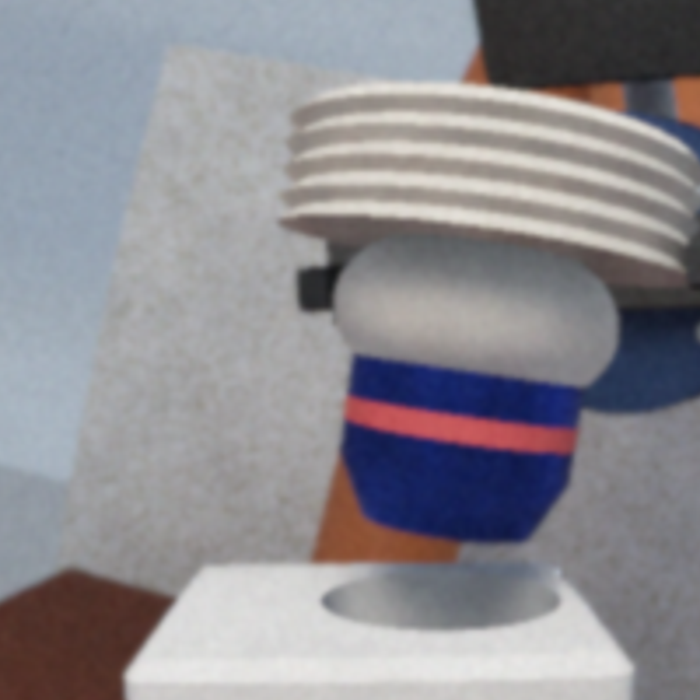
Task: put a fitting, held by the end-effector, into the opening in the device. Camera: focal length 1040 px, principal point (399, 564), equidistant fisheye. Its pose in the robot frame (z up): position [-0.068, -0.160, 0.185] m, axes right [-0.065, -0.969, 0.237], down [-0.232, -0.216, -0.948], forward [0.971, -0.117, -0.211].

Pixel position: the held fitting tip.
(446, 524)
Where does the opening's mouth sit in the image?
(441, 597)
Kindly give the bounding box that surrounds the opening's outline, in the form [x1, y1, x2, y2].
[321, 571, 561, 631]
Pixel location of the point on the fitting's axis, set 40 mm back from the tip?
(492, 198)
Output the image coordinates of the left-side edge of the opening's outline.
(321, 597)
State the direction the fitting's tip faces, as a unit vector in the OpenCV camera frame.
[-0.14, 0.97, 0.21]
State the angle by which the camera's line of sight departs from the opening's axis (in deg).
76°
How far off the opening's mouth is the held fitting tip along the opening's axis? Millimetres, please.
8 mm
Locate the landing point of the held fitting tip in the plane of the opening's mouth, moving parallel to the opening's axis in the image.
(446, 586)
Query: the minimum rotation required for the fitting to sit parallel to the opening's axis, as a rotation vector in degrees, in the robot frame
[-8, 0, 0]
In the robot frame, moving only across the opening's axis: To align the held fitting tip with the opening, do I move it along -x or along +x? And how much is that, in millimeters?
-x, 6 mm
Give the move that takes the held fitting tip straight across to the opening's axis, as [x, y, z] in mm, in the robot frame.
[-5.8, 1.2, -0.2]
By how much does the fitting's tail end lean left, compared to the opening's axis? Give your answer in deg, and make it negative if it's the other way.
-8
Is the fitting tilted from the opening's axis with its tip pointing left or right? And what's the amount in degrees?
left, 8°
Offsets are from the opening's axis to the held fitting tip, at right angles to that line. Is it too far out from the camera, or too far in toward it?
Too far out from the camera, 6 mm.
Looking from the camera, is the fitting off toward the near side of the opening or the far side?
Far side
